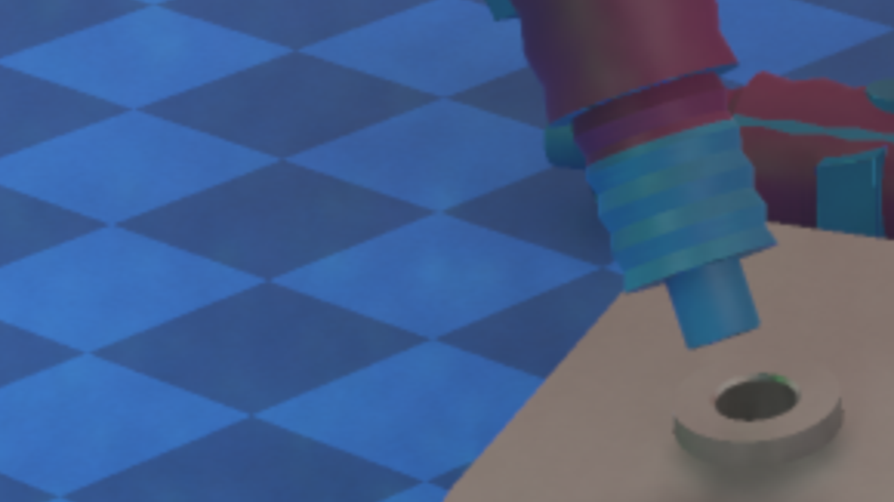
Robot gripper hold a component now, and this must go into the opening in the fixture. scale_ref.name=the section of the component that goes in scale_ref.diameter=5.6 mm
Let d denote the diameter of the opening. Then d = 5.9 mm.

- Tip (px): (724, 338)
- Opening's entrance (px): (755, 397)
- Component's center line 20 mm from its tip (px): (635, 69)
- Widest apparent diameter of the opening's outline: 82 px
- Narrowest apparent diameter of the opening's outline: 42 px
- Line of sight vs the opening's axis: 59°
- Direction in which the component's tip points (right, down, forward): [0.31, 0.95, 0.05]
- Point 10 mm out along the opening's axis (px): (743, 276)
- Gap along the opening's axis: 6.6 mm
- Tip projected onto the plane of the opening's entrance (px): (733, 418)
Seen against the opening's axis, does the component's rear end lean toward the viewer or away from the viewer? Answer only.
Away
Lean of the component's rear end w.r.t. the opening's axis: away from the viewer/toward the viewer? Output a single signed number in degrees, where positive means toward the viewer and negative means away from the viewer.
-32
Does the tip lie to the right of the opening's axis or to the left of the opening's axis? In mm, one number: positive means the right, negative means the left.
-1.8
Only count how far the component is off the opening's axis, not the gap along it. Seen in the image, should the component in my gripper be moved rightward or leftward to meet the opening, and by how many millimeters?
Rightward, 1.8 mm
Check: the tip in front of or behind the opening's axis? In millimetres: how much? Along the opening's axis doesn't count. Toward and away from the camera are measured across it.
In front, 2.6 mm
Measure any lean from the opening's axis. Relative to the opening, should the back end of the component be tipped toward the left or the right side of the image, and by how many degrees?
Toward the right side, 12 degrees
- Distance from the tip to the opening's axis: 3.1 mm
